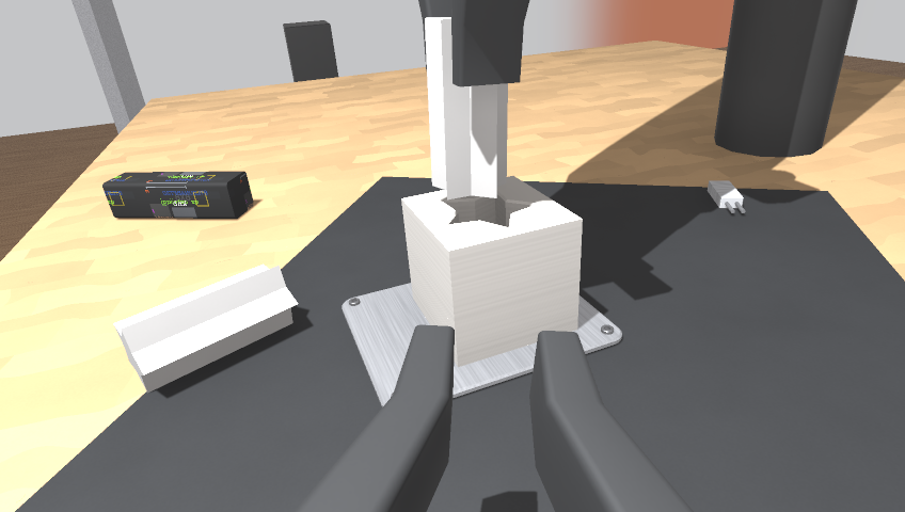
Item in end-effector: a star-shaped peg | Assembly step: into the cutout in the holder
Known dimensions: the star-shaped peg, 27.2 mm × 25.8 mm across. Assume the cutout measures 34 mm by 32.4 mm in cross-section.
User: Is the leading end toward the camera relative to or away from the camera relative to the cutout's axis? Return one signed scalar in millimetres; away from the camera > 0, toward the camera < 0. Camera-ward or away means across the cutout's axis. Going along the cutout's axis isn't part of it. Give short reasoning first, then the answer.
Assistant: Leading end at (470, 188), cutout at (485, 208)
Gap along the axis ≈ 6.6 mm
Pushed straight in, it lands at (470, 205)
Its miss has a component of 3.3 px away from the camera
Scale that way ≈ 1.08 px/mm
Offset = 3.3 / 1.08 = 3.1 mm
Answer: 3.1
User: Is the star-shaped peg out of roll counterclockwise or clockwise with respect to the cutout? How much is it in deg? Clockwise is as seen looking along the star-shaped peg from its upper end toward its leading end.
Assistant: 16° counterclockwise
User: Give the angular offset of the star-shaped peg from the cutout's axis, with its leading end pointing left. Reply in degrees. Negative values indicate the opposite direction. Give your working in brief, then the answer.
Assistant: Leading end at (470, 188)
30 mm back along its center line: (468, 102)
If it were straight, that would be at (465, 103)
The difference has a component of 3.5 px right
At about 3.0 px/mm, that's 3.5 / 3.0 = 1.2 mm
Its upper end leans asin(1.2 / 30) = 2° that way, so its leading end points left
Answer: 2
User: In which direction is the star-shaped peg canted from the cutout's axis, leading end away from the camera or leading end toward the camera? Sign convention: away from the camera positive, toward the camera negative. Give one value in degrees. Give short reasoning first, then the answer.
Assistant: Leading end at (470, 188)
30 mm back along its center line: (468, 102)
If it were straight, that would be at (465, 103)
The difference has a component of 0.8 px away from the camera
At about 0.66 px/mm, that's 0.8 / 0.66 = 1.2 mm
Its upper end leans asin(1.2 / 30) = 2° that way, so its leading end points toward the camera
Answer: -2
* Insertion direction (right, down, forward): [0.06, 0.89, 0.46]
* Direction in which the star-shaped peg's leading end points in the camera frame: [0.02, 0.91, 0.42]
